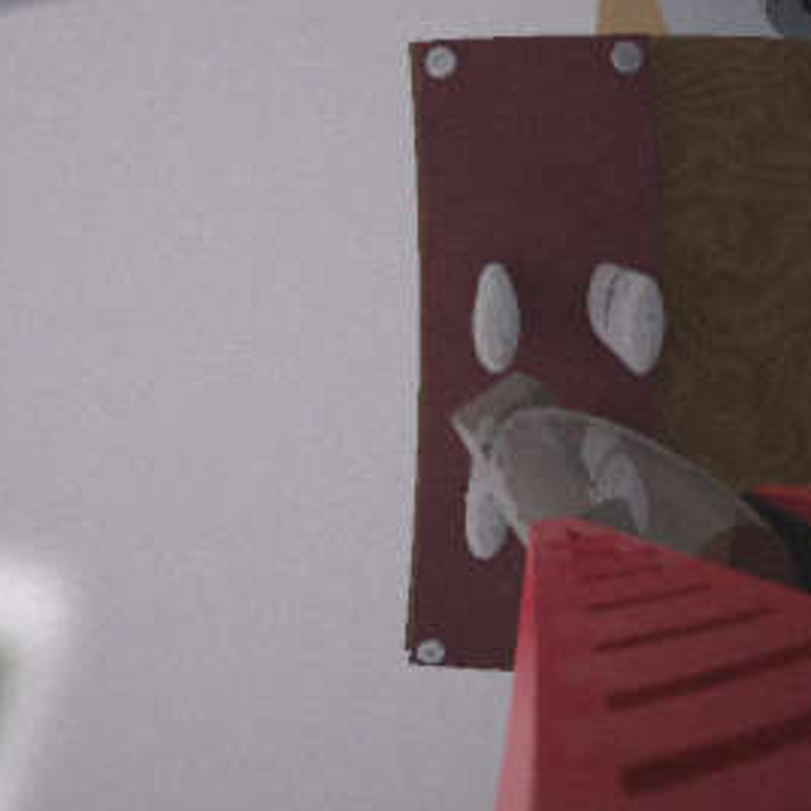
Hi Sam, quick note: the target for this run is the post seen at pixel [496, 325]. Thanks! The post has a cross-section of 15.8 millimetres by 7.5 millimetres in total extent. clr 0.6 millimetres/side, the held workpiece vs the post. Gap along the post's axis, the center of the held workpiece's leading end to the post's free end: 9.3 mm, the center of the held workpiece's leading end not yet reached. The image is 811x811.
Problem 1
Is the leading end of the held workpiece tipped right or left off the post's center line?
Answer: left
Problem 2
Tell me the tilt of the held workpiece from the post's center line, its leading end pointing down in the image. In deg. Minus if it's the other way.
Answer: 1.7
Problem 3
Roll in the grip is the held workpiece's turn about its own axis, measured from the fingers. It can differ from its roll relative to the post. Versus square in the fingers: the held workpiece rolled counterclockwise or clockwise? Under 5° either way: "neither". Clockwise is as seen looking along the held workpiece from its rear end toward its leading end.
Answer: counterclockwise
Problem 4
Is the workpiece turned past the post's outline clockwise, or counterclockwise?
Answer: counterclockwise
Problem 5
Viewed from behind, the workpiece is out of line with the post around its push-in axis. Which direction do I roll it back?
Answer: Clockwise
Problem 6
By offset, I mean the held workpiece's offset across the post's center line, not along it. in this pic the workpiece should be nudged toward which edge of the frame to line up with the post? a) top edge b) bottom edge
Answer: a
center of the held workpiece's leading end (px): [513, 448]
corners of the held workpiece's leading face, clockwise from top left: [448, 414], [517, 369], [571, 478], [506, 522]
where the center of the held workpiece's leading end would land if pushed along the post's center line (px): [511, 431]
